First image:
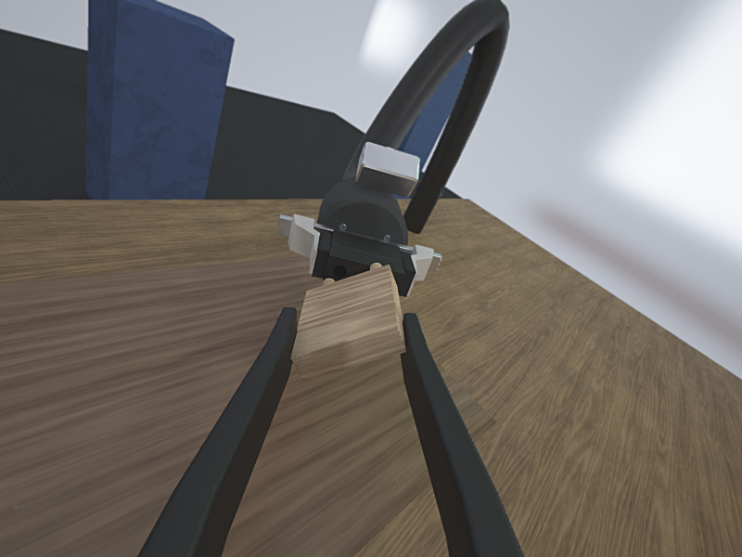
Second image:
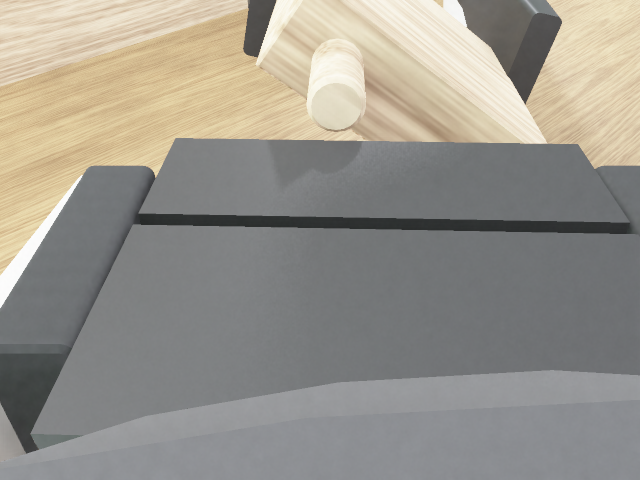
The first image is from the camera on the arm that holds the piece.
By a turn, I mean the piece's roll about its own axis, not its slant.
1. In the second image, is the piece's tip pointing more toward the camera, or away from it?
toward
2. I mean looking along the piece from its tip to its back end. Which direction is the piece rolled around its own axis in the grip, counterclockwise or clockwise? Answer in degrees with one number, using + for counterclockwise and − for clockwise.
-24
